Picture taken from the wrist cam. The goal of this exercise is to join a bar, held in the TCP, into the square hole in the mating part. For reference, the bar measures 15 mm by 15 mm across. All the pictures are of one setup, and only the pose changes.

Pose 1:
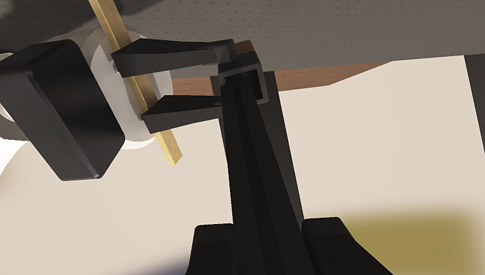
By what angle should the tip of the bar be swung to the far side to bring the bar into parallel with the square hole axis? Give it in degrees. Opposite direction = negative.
0.5
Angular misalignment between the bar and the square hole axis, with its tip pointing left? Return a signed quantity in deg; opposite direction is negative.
1.0
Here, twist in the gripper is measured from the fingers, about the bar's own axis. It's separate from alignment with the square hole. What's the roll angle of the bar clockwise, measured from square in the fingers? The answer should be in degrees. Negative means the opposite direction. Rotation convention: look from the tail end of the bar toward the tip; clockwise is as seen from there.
-13.6
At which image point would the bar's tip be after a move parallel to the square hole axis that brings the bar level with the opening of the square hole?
(237, 94)

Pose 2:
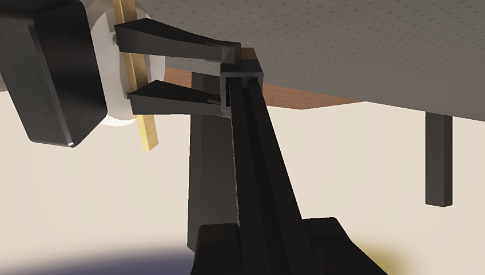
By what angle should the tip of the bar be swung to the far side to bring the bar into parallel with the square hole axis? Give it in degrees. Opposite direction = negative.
0.0
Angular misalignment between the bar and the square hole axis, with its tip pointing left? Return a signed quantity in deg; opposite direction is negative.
0.0
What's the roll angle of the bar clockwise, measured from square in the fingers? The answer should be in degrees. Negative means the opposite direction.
0.0
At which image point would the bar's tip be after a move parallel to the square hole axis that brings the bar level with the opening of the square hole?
(243, 94)

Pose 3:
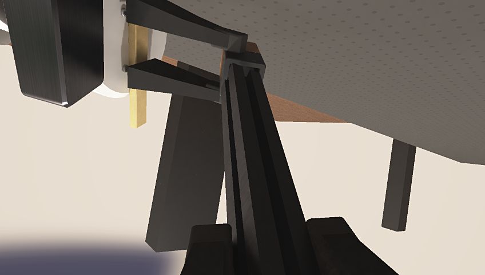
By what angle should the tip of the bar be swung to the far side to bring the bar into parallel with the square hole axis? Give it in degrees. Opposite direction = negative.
6.0
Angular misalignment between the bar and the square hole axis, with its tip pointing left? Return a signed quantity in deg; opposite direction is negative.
0.0
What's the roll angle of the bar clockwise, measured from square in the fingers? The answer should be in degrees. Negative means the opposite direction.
24.6
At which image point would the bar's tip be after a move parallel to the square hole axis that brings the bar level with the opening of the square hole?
(238, 73)

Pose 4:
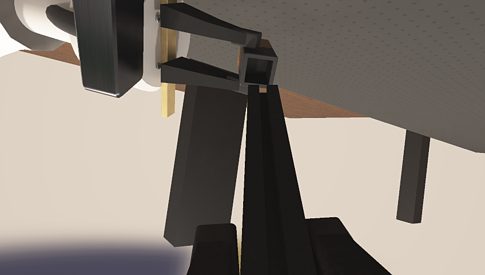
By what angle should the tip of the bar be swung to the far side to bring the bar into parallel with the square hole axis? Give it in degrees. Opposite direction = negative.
-1.9
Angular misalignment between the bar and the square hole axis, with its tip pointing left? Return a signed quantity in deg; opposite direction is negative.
-4.2
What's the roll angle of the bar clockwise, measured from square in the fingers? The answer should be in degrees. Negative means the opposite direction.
0.0
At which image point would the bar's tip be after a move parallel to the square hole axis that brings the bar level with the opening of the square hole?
(255, 71)

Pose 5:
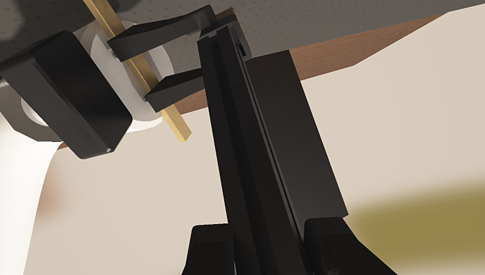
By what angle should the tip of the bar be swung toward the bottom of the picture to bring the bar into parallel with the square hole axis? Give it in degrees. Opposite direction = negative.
17.8
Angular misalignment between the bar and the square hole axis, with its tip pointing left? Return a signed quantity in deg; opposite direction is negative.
7.6
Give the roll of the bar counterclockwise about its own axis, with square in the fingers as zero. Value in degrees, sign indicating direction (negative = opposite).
23.9
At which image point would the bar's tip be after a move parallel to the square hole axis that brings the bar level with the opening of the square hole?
(219, 34)

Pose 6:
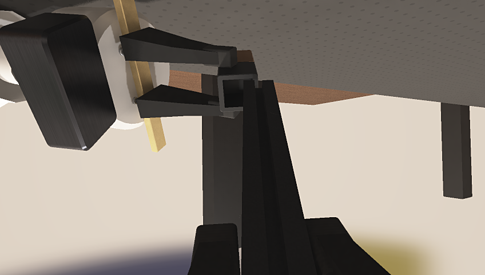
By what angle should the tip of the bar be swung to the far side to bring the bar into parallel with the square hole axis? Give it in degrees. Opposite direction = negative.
0.2
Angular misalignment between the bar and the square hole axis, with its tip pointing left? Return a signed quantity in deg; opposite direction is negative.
-3.2
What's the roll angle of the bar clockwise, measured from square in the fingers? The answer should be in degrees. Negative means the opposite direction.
0.0
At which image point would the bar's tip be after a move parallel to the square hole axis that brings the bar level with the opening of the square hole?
(256, 85)

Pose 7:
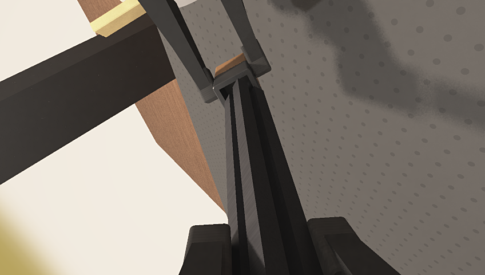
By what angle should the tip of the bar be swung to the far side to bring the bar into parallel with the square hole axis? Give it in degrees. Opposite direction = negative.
5.7
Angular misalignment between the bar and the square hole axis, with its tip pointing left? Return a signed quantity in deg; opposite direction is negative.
0.0
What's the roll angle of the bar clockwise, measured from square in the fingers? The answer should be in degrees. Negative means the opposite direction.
28.3
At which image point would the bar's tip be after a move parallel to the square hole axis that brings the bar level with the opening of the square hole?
(243, 94)

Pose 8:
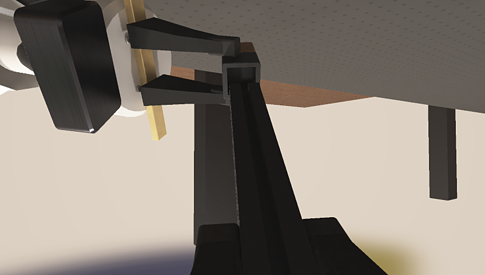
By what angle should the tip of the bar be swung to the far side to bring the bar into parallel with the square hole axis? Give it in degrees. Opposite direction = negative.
0.0
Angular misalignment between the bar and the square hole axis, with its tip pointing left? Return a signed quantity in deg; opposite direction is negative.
0.0
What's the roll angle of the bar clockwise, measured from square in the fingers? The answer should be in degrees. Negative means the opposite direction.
0.0
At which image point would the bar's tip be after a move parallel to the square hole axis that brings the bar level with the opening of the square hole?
(241, 81)
